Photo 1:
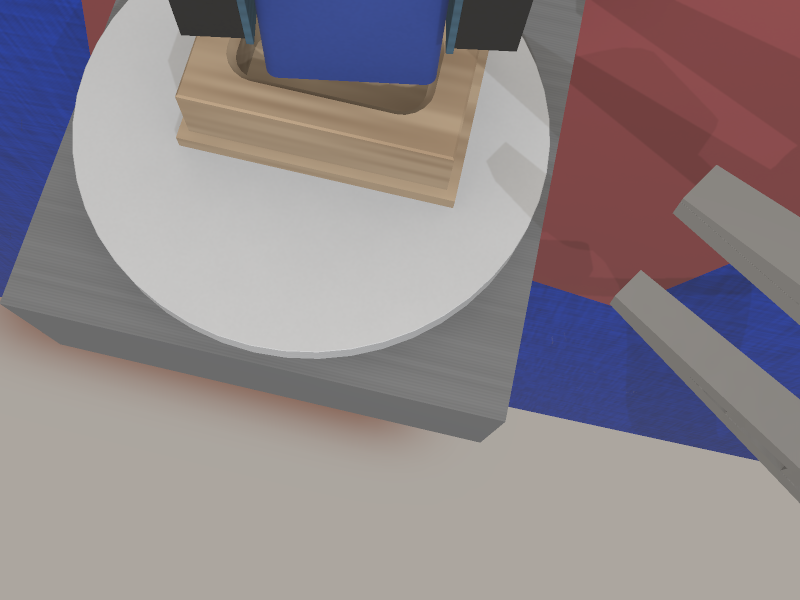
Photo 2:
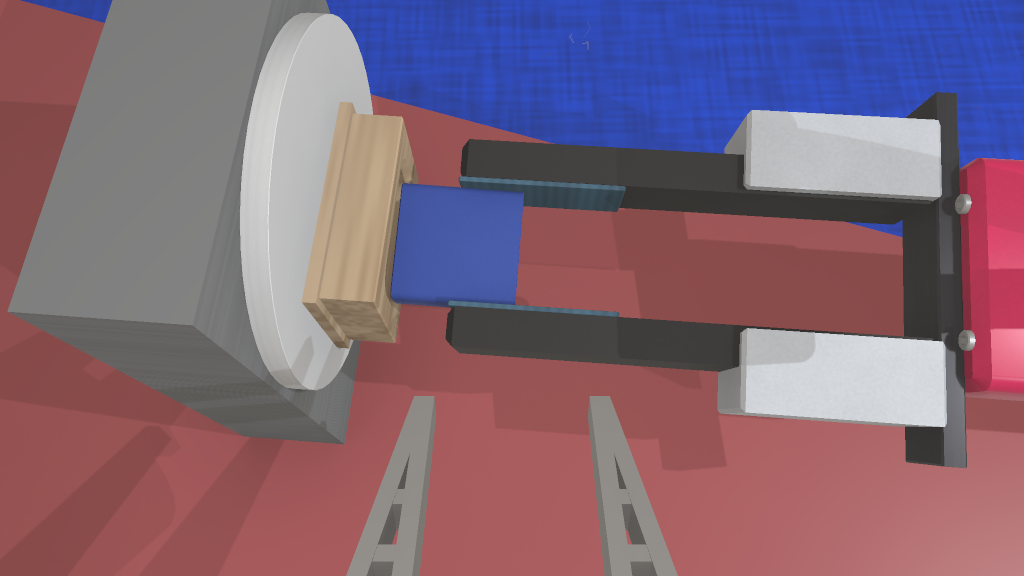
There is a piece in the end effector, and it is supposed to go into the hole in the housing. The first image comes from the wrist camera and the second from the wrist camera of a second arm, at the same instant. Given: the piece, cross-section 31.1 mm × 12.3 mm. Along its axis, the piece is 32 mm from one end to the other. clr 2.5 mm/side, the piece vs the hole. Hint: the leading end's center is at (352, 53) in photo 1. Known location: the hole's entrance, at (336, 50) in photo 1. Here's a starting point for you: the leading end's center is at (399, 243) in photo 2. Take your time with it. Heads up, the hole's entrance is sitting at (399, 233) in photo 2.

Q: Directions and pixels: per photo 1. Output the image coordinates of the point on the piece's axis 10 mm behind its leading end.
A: (352, 19)

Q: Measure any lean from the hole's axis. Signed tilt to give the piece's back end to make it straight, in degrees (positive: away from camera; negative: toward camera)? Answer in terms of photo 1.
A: -2°

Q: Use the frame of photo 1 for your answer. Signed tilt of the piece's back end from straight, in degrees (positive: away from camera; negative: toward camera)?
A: +2°

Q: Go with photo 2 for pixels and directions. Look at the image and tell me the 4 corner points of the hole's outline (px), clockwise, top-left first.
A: (403, 158), (412, 189), (395, 307), (384, 283)

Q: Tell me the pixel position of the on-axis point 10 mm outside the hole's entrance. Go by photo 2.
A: (436, 235)

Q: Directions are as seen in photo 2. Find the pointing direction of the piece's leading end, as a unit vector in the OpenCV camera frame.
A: [-1.00, -0.08, 0.01]

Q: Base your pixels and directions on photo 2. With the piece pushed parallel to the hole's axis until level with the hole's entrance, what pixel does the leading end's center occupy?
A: (397, 243)

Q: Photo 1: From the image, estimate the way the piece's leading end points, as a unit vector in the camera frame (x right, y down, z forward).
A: [-0.05, 0.31, 0.95]

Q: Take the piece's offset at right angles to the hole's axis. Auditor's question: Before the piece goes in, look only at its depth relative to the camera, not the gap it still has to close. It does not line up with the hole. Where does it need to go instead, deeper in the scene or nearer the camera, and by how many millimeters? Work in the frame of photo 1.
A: Deeper in the scene, 0.9 mm

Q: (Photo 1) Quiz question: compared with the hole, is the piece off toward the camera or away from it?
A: Toward it

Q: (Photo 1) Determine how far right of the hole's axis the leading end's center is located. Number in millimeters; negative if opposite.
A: 3.0

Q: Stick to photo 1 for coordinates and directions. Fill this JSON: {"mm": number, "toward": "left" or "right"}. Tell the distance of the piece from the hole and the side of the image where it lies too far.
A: {"mm": 3.0, "toward": "right"}

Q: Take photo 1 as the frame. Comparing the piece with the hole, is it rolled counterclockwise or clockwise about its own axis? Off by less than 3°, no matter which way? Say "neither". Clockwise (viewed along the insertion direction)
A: counterclockwise

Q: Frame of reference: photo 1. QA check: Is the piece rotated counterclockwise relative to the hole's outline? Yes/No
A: Yes

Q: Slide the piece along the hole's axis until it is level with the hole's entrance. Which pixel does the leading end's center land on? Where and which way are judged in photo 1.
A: (352, 54)

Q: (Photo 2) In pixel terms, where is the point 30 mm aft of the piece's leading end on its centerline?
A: (511, 252)
